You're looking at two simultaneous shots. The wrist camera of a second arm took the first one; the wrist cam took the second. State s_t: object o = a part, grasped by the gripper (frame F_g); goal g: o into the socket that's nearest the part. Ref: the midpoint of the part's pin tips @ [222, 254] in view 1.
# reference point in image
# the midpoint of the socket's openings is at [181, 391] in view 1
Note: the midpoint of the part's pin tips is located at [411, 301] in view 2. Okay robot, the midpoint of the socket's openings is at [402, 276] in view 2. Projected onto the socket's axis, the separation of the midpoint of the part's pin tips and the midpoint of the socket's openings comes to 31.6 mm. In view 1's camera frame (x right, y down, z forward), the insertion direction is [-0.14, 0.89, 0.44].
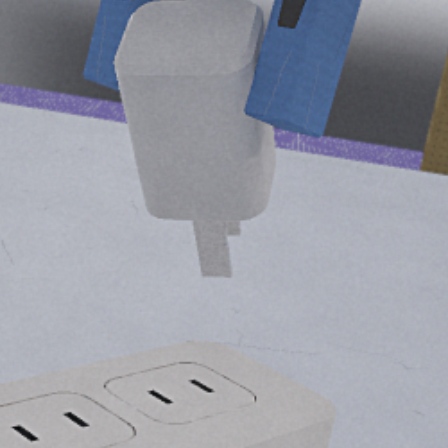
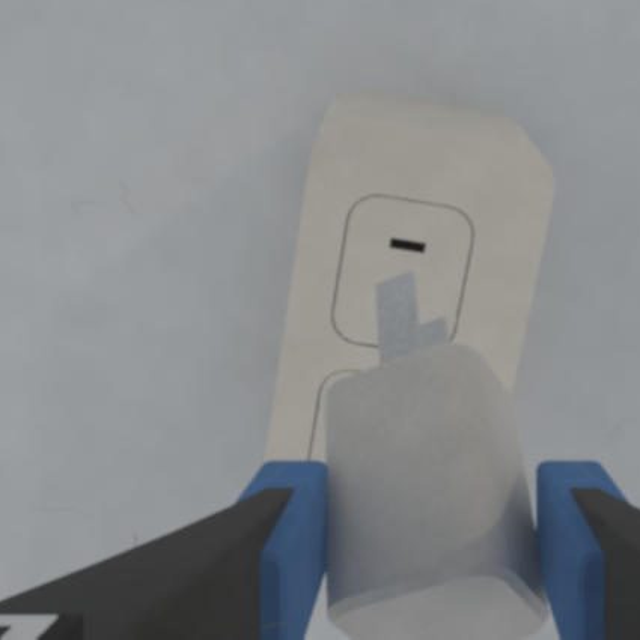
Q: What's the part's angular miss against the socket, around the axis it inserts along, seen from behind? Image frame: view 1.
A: 36 degrees counterclockwise

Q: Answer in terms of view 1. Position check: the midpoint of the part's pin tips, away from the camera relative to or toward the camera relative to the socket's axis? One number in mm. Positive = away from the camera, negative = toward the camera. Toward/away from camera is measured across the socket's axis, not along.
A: 4.2

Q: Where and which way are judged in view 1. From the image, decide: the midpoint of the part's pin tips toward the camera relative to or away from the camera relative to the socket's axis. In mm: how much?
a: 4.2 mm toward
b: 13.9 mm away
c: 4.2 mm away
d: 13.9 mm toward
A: c

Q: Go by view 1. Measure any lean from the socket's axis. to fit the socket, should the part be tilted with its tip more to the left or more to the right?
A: left

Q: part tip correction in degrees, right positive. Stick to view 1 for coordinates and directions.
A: -13

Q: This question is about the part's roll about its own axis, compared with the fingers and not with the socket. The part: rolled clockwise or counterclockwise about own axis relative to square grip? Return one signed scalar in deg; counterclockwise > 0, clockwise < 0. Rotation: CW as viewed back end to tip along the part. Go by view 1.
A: 25

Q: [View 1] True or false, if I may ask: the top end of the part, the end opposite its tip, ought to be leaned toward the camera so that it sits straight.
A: False

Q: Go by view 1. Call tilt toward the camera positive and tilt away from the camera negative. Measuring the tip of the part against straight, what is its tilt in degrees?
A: -27°

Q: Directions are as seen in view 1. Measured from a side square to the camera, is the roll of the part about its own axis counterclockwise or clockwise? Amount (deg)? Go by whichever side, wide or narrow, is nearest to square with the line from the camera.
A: clockwise, 15°
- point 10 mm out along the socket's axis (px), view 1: [187, 350]
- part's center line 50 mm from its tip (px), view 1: [191, 50]
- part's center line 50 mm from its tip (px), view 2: [438, 596]
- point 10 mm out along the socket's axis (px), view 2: [402, 292]
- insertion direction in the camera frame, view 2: [-0.04, -0.26, 0.96]
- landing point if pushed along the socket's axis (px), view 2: [408, 247]
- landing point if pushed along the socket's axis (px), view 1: [200, 386]
